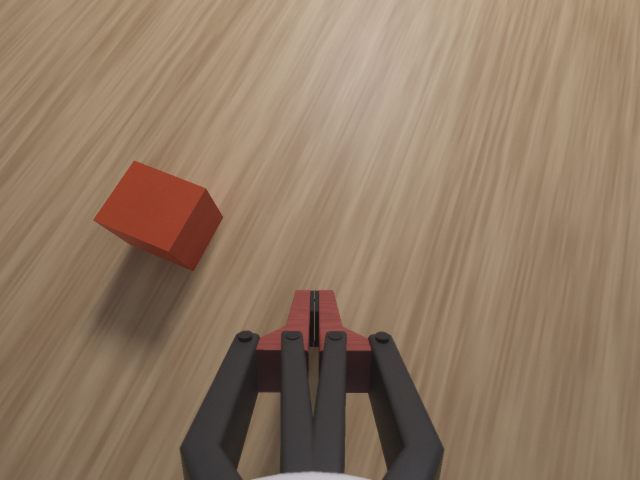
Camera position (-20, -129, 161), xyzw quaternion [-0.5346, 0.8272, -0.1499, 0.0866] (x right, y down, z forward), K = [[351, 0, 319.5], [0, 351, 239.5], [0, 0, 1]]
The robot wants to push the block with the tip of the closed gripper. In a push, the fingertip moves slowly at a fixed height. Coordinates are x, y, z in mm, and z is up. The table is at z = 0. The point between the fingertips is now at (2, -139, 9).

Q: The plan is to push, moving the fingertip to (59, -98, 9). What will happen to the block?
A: It slides along with almost no turn.
